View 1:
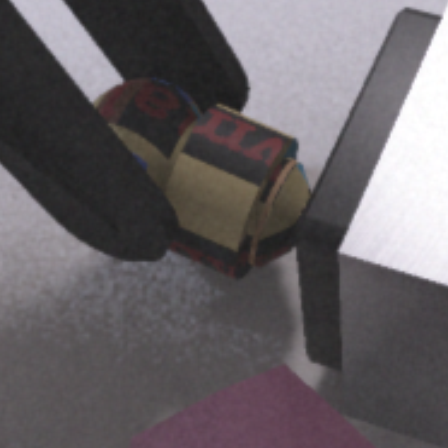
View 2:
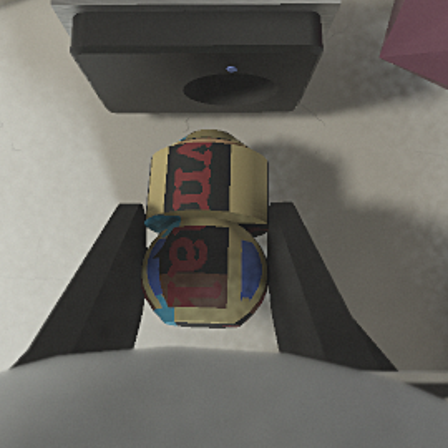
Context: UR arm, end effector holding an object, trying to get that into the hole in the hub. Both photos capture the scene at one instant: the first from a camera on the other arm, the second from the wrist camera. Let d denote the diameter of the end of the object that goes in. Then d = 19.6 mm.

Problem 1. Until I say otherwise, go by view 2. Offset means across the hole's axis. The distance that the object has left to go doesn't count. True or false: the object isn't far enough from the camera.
False
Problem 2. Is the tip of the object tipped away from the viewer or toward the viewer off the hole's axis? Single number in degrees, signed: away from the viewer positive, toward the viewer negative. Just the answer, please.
+9
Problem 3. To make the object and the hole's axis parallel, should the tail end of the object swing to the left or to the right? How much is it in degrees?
2° right
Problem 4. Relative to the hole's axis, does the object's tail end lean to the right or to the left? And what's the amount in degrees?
2° left
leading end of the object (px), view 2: (211, 138)
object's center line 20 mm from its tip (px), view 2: (207, 223)
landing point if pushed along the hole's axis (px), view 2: (210, 102)
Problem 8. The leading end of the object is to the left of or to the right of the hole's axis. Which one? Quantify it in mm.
4.5 mm left
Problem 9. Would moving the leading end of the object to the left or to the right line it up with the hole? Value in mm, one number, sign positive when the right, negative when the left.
+4.5
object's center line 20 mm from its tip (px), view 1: (197, 179)
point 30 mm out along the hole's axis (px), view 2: (232, 228)
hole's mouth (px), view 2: (230, 90)
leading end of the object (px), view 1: (300, 224)
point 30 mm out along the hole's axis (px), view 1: (172, 180)
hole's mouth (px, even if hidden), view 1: (337, 229)
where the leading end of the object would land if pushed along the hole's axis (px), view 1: (347, 238)
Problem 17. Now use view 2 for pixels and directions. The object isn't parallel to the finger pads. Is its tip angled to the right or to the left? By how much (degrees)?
3° right
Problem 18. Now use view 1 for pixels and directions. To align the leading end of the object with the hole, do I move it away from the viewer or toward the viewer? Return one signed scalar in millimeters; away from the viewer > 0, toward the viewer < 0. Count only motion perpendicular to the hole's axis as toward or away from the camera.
-9.5
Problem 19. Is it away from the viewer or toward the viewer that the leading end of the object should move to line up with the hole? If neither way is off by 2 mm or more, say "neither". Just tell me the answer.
toward
